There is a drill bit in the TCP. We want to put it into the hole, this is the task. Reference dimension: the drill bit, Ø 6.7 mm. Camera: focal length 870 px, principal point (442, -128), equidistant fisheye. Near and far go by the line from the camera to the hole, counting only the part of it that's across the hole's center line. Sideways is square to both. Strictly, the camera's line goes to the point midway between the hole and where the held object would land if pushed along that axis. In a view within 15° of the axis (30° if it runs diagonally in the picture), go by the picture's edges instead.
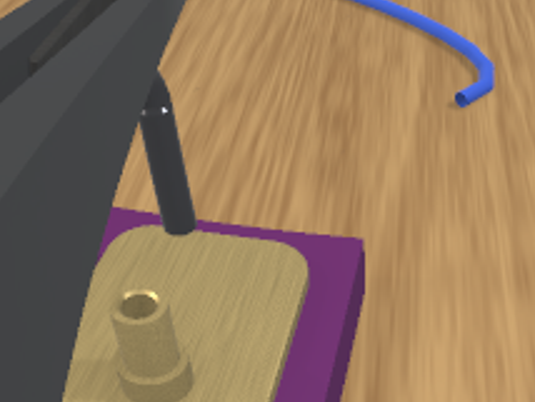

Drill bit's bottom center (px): (181, 228)
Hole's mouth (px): (138, 303)
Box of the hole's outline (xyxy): [119, 291, 156, 316]
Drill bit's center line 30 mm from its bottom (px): (152, 94)
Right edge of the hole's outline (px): (156, 301)
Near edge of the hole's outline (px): (140, 316)
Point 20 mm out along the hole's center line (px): (121, 230)
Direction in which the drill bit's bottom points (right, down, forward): [0.04, 0.97, 0.24]
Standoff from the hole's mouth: 19.8 mm
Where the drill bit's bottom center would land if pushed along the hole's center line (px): (193, 301)
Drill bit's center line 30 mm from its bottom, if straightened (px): (161, 96)
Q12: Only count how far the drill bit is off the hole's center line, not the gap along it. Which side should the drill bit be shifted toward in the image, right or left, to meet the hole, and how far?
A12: Left, 11.6 mm
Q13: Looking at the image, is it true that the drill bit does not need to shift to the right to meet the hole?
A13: Yes
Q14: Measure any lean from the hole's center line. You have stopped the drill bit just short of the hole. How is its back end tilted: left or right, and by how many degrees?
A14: Left, 3°
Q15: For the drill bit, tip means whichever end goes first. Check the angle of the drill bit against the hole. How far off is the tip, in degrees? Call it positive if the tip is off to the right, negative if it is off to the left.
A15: +3°
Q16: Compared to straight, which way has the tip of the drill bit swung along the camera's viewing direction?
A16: Toward the camera
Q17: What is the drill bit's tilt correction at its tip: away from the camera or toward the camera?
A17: The tip needs 2° away from the camera.
